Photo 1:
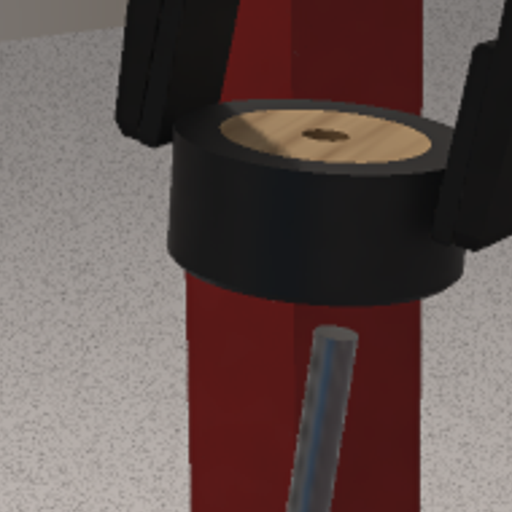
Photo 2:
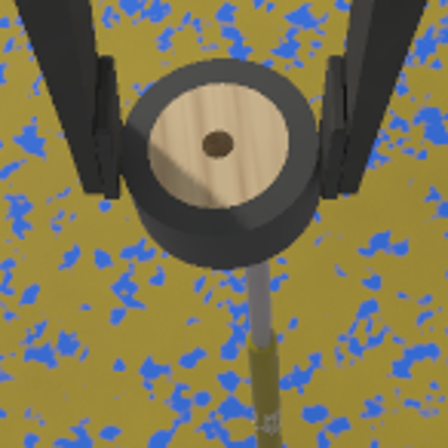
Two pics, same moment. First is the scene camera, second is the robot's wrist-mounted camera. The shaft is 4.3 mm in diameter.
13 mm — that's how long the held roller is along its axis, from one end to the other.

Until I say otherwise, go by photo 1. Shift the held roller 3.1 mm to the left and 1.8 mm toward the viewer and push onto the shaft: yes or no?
No. That move goes the wrong way. Swing the held roller's back end 4.0° to the right, pivoting on its leading end. Move the held roller 3.1 mm to the right and 1.8 mm toward the viewer. Then guide it straight on.
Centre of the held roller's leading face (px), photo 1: (315, 263)
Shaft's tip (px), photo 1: (336, 332)
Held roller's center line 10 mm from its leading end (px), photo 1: (323, 164)
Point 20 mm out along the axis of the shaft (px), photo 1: (367, 135)
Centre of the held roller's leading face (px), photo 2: (228, 184)
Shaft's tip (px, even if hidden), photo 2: (252, 204)
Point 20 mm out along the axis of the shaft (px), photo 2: (248, 140)
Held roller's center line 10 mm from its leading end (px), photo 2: (220, 153)
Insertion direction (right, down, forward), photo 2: [0.05, 0.43, 0.90]
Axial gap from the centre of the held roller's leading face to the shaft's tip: 6.1 mm
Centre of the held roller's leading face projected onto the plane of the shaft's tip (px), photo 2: (230, 202)
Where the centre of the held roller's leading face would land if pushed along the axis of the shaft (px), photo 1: (306, 322)
